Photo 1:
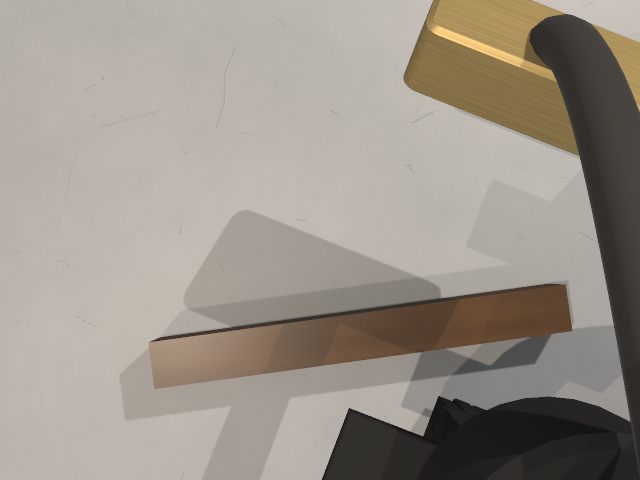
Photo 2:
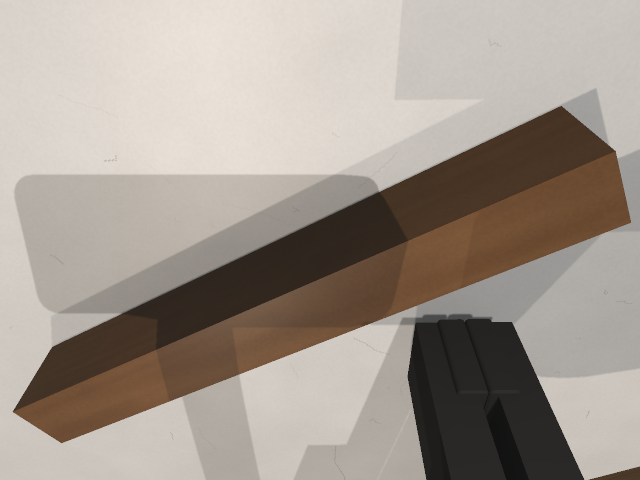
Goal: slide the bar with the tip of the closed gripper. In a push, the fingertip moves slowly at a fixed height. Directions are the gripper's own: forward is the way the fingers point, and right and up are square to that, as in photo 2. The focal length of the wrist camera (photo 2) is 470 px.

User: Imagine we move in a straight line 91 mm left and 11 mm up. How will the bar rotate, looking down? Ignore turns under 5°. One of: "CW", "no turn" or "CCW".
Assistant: CW

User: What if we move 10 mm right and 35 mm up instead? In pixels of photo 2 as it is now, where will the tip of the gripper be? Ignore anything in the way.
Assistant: (520, 252)
